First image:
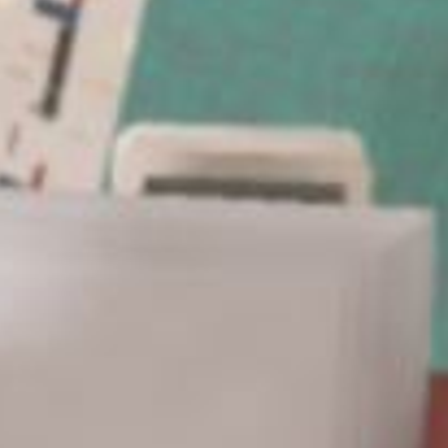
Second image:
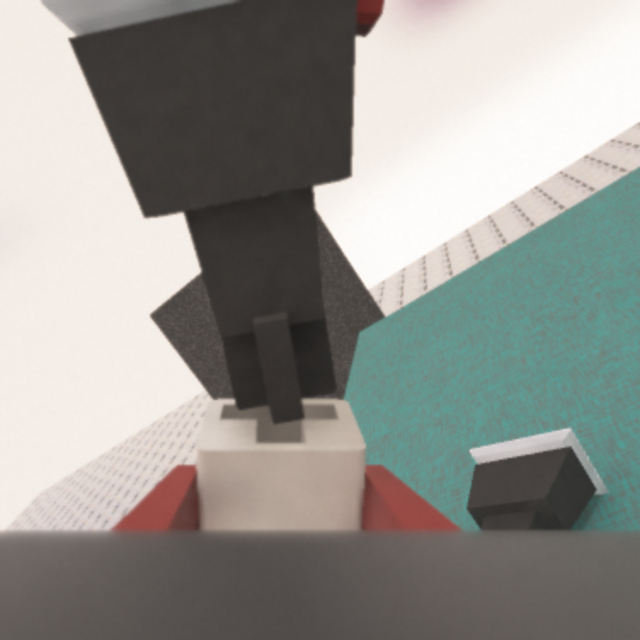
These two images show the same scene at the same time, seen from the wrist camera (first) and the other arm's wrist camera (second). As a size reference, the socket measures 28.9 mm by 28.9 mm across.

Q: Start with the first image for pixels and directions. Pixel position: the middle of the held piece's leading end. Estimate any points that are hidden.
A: (254, 266)
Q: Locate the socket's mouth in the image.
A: (239, 277)
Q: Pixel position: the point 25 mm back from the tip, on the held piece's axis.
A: (224, 296)
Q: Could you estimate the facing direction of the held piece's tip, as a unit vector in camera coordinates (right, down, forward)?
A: [0.25, -0.09, 0.96]
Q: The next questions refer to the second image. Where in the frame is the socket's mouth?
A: (279, 421)
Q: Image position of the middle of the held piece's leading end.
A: (287, 406)
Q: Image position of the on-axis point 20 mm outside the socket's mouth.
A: (280, 339)
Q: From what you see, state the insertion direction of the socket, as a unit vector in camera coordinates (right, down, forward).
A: [0.00, 0.95, 0.31]
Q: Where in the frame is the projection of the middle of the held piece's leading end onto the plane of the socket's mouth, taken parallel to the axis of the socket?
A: (287, 418)
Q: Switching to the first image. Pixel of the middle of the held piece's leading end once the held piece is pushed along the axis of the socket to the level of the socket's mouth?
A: (253, 262)
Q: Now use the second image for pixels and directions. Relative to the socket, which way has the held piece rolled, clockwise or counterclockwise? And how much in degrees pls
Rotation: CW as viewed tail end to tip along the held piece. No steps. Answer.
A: 0°
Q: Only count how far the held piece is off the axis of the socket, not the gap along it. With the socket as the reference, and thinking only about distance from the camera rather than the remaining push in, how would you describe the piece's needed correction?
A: Closer to the camera
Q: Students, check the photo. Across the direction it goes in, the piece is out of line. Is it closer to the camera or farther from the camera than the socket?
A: Farther
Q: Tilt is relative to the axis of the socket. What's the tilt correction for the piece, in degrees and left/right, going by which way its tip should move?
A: 11° left
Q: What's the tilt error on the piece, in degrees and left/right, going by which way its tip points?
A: 11° right
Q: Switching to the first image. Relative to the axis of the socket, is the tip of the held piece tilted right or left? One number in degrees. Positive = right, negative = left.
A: 11
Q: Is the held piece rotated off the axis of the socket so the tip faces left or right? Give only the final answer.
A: right
